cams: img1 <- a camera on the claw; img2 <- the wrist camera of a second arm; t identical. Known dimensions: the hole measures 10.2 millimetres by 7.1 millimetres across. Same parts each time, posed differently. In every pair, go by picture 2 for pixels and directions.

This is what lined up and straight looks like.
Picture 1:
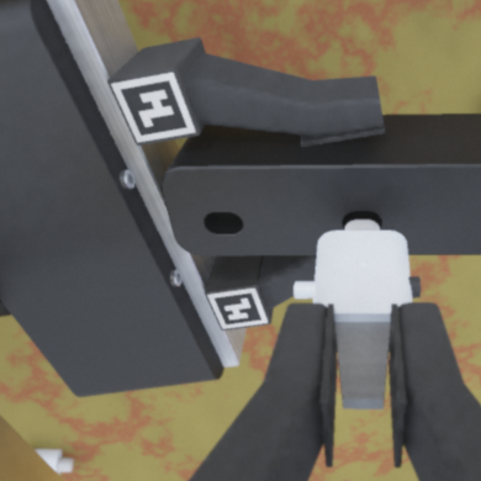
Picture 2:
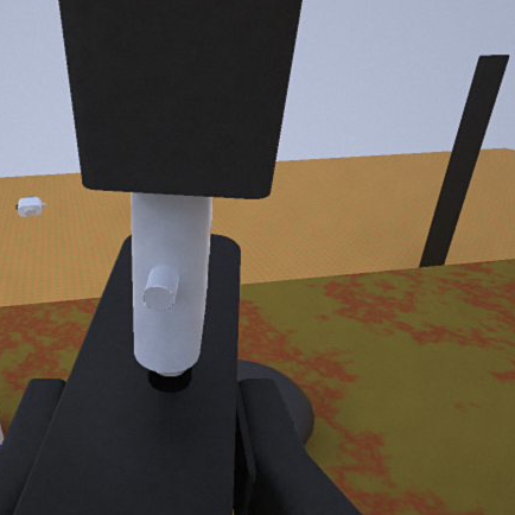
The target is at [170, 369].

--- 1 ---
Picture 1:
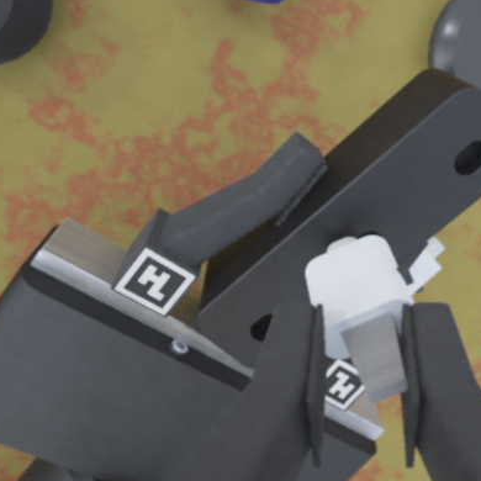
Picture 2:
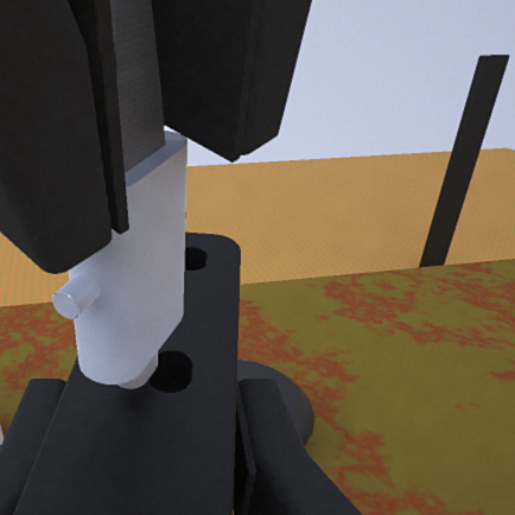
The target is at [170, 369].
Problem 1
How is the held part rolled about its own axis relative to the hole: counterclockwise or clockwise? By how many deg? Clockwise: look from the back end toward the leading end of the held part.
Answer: 19° clockwise

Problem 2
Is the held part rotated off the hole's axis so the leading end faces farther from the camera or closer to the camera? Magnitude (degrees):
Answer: 0°

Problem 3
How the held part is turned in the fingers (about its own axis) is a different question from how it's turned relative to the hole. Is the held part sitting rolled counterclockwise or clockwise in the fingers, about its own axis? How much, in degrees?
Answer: 21° counterclockwise

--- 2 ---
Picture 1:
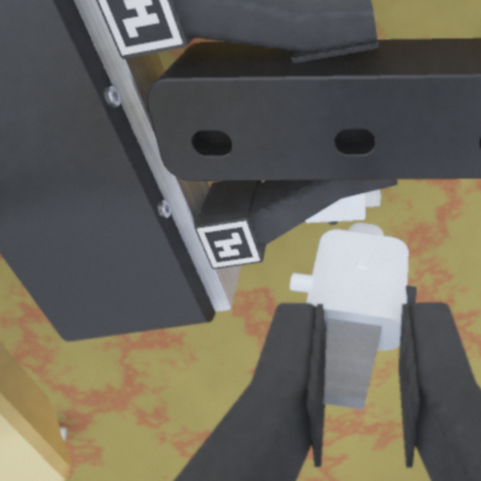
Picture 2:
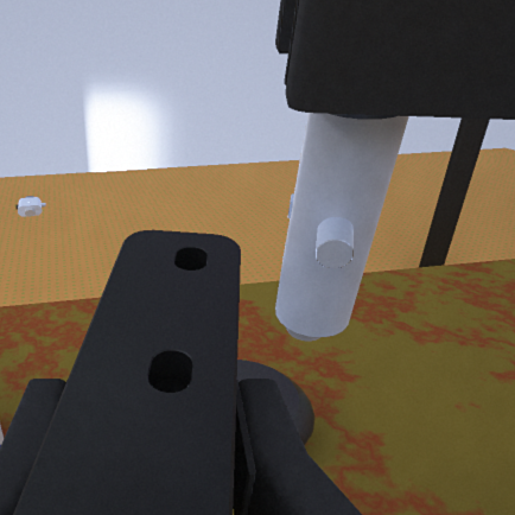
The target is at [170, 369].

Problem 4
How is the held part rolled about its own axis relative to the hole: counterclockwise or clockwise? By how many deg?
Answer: 7° clockwise

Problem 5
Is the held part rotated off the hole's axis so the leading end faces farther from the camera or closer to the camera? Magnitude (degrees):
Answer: 5° farther

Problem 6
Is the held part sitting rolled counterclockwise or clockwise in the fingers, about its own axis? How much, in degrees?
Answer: 7° clockwise

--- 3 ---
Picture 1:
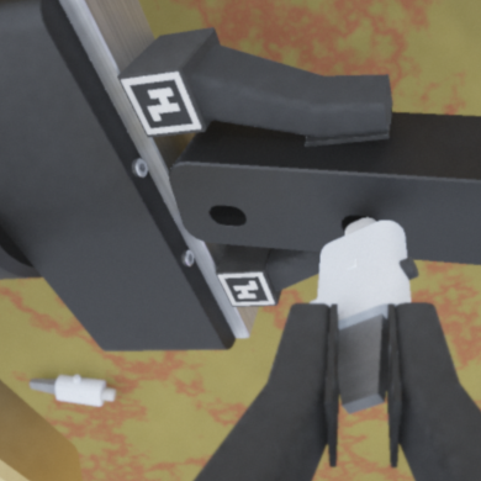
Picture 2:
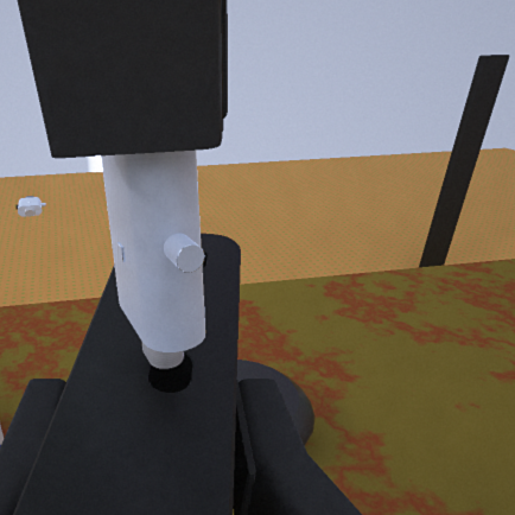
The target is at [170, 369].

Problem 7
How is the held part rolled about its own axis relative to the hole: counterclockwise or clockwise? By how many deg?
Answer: 28° counterclockwise

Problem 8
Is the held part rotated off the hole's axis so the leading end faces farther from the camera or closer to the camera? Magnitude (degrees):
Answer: 8° closer

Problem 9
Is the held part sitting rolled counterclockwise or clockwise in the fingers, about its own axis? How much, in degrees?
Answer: 28° counterclockwise
